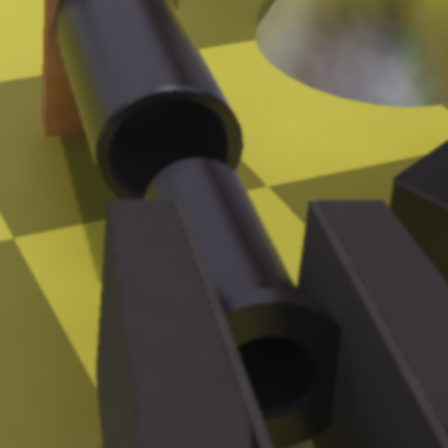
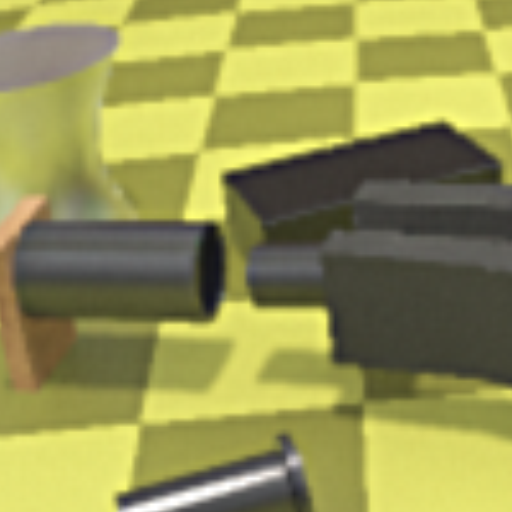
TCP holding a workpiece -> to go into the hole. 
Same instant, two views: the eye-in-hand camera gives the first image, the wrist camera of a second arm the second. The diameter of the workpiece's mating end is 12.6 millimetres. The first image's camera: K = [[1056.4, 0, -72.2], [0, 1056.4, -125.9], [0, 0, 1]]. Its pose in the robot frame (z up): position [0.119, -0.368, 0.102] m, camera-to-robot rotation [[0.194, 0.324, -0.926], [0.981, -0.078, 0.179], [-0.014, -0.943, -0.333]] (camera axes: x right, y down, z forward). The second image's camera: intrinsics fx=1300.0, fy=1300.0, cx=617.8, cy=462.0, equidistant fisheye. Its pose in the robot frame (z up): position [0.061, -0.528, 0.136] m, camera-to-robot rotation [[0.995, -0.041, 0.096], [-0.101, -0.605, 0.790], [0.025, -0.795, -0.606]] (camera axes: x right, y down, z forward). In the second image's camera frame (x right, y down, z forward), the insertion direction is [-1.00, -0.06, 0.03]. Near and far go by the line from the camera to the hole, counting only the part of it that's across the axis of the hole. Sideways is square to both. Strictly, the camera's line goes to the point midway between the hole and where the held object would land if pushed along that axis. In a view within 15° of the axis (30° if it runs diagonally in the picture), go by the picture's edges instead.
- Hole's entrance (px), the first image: (170, 152)
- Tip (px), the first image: (195, 203)
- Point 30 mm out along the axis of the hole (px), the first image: (242, 321)
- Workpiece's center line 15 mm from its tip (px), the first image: (227, 281)
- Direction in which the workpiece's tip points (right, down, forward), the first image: [0.01, -0.27, 0.96]
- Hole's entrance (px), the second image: (212, 272)
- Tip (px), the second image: (259, 277)
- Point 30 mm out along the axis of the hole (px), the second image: (366, 277)
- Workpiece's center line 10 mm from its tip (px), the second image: (309, 276)
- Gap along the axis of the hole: 9.0 mm
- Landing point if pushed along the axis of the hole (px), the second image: (214, 275)
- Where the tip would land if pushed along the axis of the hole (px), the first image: (176, 160)
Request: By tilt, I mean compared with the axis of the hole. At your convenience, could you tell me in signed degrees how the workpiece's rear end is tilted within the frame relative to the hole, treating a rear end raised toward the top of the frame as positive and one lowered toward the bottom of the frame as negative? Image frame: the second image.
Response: +2°
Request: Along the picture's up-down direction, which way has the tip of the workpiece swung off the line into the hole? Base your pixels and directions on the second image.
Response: Downward
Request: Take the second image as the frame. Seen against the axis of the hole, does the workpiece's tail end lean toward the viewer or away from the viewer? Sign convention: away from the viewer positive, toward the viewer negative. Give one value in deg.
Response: -4
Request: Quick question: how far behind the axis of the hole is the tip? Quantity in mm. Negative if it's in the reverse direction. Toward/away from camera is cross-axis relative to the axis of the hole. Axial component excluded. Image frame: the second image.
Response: 1.5
